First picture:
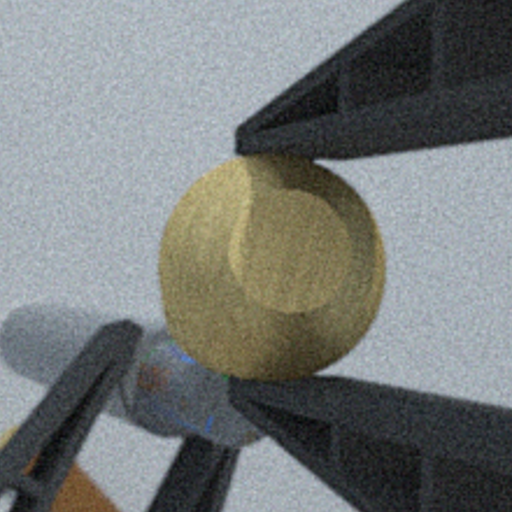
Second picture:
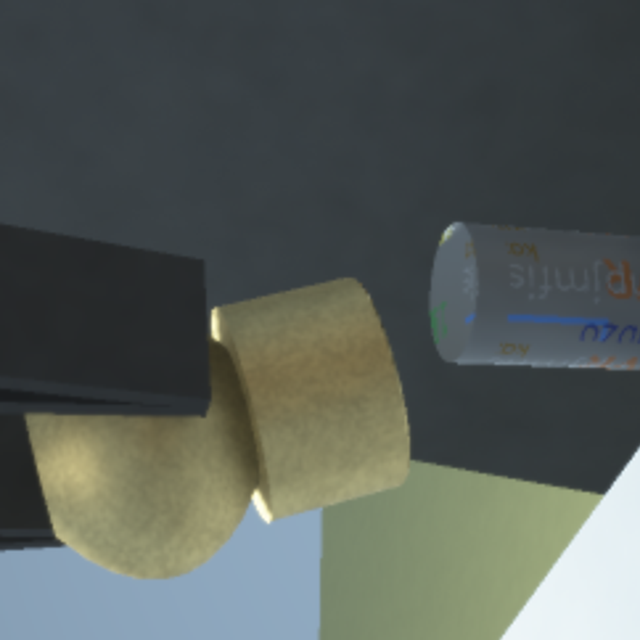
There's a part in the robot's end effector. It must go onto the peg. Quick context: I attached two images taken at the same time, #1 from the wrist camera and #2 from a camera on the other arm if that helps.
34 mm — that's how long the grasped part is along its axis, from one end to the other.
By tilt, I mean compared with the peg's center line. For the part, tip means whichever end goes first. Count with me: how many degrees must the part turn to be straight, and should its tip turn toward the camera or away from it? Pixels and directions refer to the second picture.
3 degrees, away from the camera.

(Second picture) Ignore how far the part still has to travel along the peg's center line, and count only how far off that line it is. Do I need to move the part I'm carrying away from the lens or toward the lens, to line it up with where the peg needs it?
I need to move it toward the lens.

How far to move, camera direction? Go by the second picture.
11.3 mm toward the camera.

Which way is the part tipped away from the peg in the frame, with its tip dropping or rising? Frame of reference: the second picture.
rising

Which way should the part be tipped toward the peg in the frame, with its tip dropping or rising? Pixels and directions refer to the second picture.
dropping

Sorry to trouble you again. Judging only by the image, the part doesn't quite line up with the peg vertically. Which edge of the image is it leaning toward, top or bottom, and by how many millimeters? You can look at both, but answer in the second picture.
Bottom, 8.7 mm
